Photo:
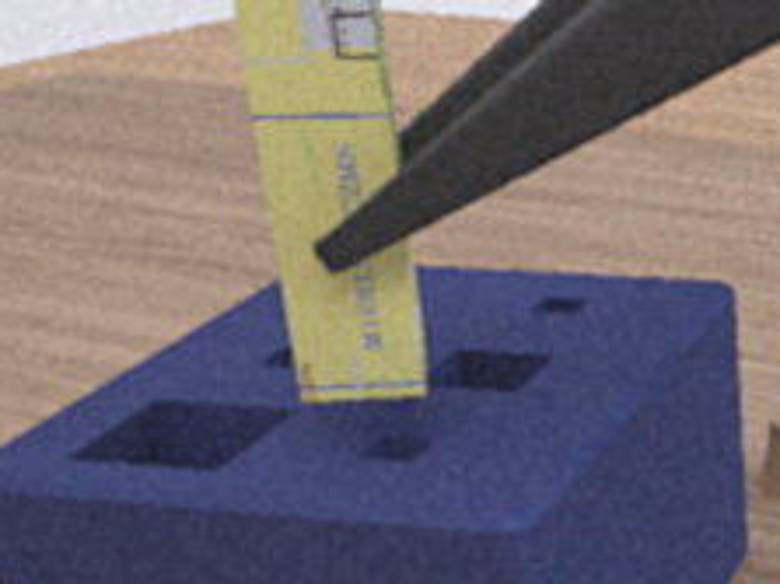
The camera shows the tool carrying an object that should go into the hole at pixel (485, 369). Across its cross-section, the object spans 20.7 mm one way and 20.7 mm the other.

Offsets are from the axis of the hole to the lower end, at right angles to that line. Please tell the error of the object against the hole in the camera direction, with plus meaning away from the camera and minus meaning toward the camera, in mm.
-27.2 mm
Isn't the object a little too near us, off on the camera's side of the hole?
Yes
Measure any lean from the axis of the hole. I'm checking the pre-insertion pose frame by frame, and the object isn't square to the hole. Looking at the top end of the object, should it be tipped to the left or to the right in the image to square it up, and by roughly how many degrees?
To the left, about 2°
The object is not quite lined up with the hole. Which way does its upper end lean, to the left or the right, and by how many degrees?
To the right, 2°
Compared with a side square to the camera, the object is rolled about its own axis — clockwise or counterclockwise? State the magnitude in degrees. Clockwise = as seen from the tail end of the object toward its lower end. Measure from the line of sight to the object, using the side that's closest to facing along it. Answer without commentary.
5° clockwise
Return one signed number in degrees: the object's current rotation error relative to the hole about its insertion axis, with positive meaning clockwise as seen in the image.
-24
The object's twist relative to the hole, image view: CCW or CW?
CCW
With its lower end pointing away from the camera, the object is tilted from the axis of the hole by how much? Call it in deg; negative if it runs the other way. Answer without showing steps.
1
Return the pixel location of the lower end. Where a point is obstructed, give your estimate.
(366, 379)
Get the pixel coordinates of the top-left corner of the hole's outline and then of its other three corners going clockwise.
(413, 385), (457, 348), (555, 354), (516, 392)
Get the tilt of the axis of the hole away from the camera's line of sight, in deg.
71
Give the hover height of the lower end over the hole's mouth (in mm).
9.7
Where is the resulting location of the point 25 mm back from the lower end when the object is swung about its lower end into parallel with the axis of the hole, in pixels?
(339, 235)
